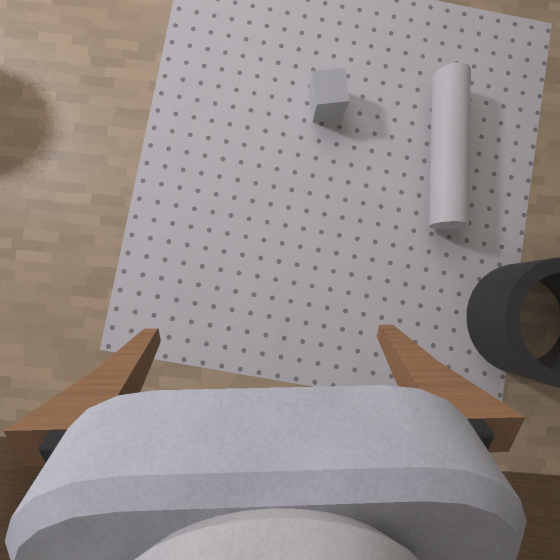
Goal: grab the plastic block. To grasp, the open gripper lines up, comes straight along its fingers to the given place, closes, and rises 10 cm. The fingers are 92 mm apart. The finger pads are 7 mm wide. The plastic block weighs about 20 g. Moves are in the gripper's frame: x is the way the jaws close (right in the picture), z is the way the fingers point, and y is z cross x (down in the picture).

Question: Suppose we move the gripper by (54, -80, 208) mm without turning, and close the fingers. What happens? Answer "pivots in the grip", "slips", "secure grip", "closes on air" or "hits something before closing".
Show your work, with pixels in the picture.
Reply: Open fingertips: (276, 117) and (379, 118)
Their height above the table: 8 mm
Way in: clear.
The fingers overlap it by 5 mm from their tips.
They meet a corner or a slope.
That's too steep for friction to hold.
Answer: slips

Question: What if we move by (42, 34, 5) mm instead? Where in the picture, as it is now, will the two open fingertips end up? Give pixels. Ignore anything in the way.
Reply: (262, 384) and (450, 379)

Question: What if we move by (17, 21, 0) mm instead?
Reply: (206, 372) and (409, 368)

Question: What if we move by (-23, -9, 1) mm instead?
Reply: (99, 315) and (325, 311)

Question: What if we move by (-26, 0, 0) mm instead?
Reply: (95, 335) and (316, 331)
